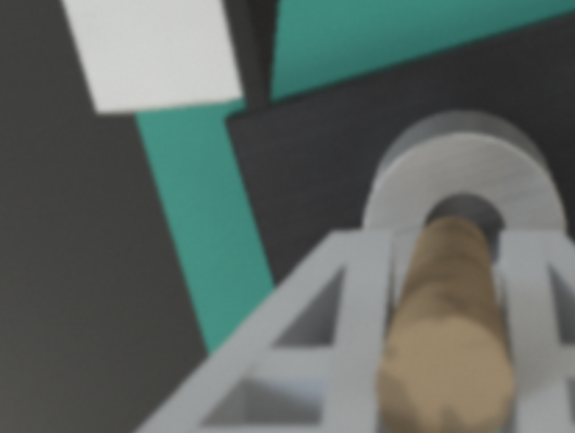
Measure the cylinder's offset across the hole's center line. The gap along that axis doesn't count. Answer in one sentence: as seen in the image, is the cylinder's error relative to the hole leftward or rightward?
Its error is leftward.
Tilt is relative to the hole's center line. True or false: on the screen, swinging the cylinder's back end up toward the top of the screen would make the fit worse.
True
